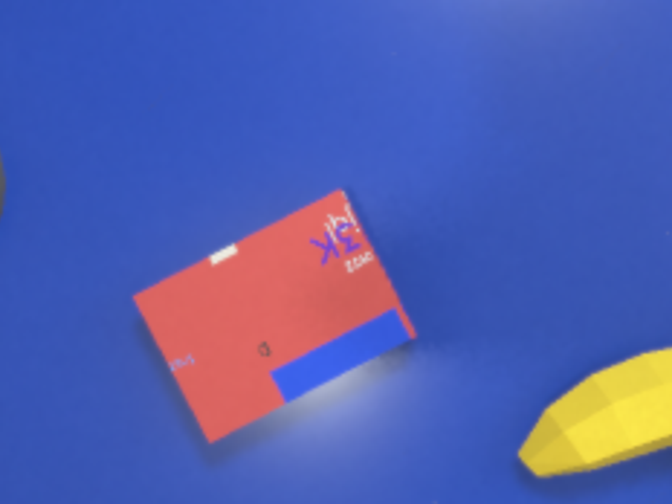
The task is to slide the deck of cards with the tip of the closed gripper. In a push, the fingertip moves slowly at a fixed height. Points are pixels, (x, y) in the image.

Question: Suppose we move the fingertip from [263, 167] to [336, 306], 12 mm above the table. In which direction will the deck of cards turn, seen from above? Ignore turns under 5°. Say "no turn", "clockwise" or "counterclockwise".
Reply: clockwise
